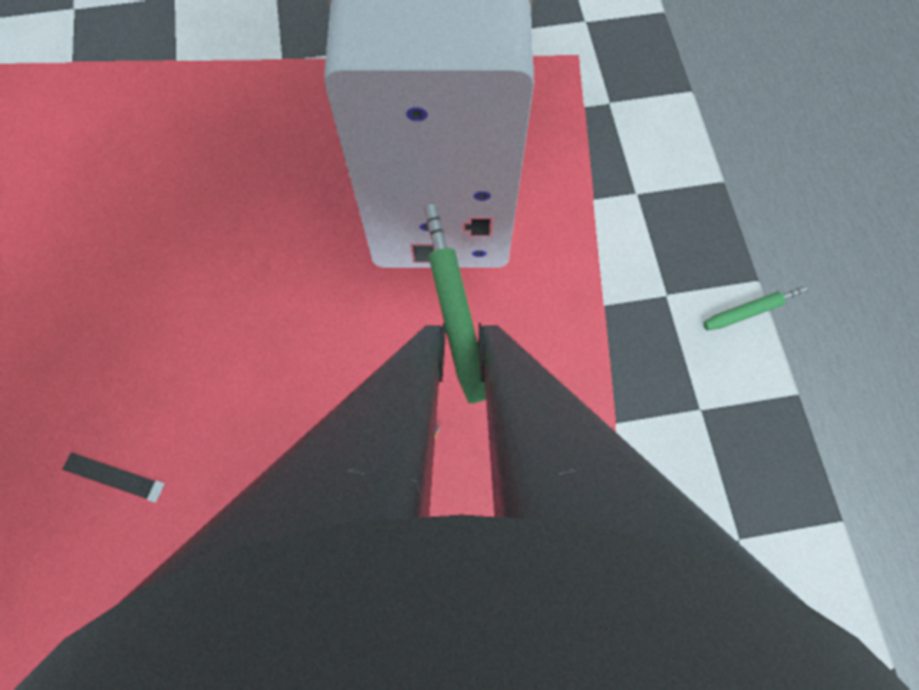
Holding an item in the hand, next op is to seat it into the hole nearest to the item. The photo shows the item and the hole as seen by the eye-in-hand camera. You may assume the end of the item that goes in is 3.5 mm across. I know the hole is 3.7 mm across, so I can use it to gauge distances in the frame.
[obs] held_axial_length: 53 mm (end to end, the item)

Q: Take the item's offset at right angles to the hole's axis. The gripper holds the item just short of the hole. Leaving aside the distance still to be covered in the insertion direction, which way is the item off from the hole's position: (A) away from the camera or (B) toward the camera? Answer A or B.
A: A

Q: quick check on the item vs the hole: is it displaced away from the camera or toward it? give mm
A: away from the camera, 2 mm

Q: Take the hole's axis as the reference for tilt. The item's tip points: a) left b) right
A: a

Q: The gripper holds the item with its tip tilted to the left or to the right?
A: The tip is tilted to the left.

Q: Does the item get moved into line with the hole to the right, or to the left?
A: left

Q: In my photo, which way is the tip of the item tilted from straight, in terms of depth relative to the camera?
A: Toward the camera

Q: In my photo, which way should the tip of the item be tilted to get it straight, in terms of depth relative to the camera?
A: Away from the camera
